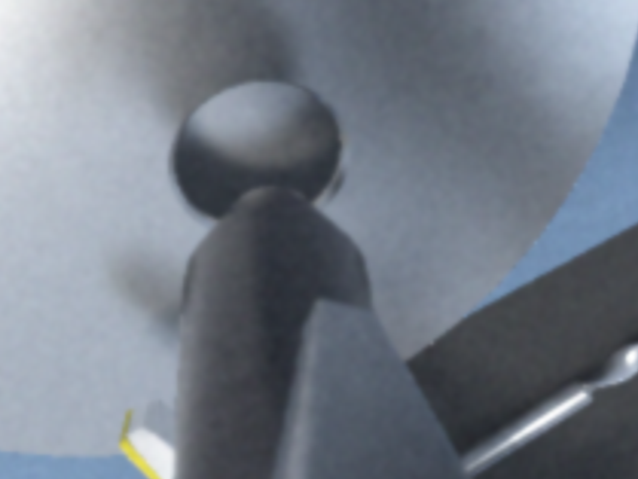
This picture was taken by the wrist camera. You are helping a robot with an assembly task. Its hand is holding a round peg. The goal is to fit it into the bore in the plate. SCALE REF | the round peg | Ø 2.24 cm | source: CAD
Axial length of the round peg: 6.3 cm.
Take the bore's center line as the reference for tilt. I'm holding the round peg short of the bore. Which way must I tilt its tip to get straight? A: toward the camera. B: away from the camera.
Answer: A
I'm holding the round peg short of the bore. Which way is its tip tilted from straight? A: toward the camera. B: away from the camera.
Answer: B
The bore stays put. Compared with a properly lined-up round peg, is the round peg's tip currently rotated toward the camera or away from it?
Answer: The tip is rotated 4° away from the camera.
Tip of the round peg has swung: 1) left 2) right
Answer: 2
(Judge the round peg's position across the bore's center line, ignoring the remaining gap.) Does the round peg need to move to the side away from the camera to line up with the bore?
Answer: No
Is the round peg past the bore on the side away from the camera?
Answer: Yes
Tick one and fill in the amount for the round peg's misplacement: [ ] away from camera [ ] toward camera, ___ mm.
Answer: Away from camera, 1.8 mm
